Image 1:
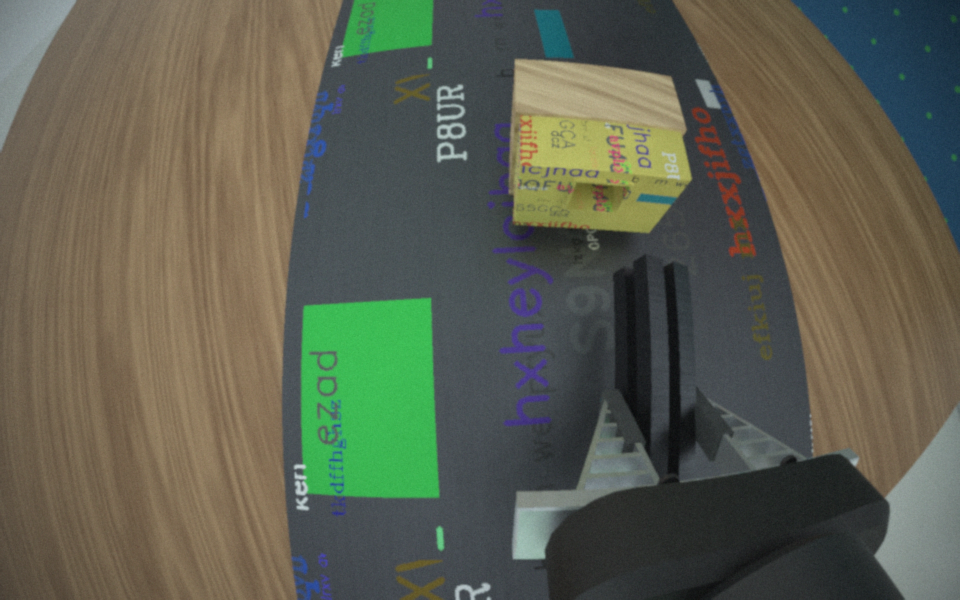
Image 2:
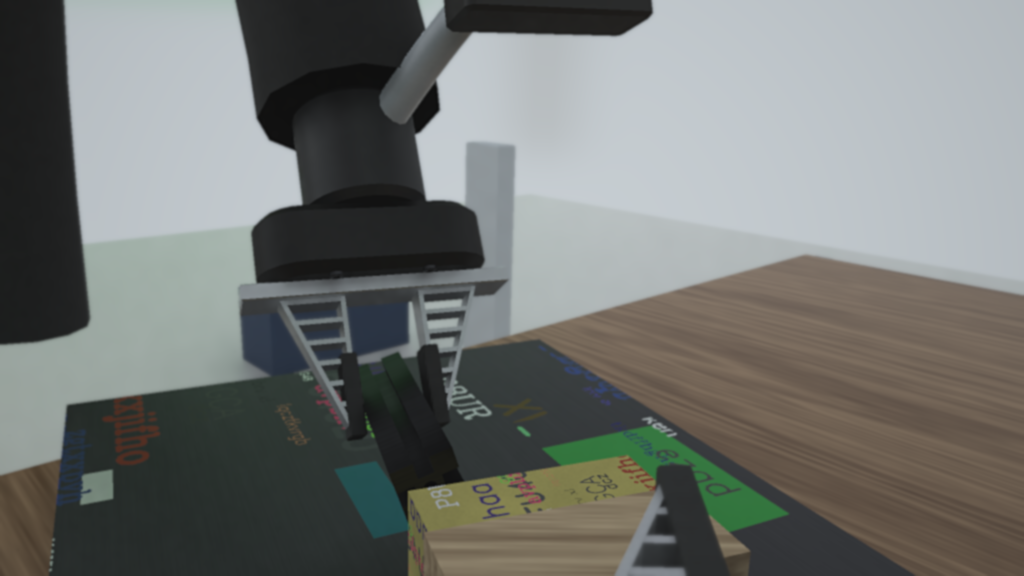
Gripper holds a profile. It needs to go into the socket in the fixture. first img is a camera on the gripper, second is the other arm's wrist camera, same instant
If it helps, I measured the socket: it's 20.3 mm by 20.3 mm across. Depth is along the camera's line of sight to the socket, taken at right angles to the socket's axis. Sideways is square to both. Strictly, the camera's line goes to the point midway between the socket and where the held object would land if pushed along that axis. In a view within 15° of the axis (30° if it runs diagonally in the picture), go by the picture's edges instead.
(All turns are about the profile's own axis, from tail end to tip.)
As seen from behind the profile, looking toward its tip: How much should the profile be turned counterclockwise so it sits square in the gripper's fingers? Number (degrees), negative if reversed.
18.3
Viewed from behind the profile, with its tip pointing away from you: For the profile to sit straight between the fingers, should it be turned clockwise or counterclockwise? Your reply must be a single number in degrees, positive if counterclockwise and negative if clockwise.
18.3
